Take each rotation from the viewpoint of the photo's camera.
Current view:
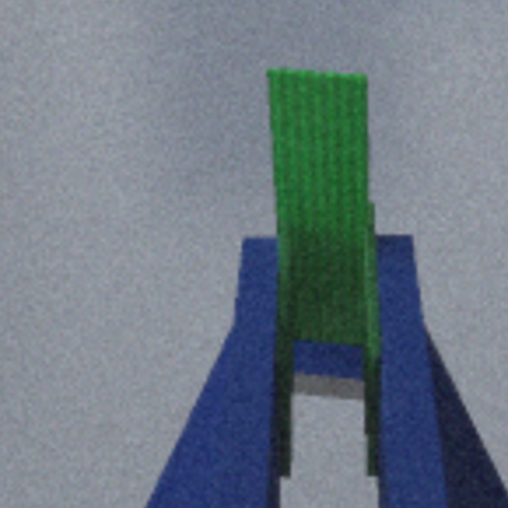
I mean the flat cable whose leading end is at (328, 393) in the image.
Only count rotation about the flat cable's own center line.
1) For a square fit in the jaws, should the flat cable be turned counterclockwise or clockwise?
counterclockwise
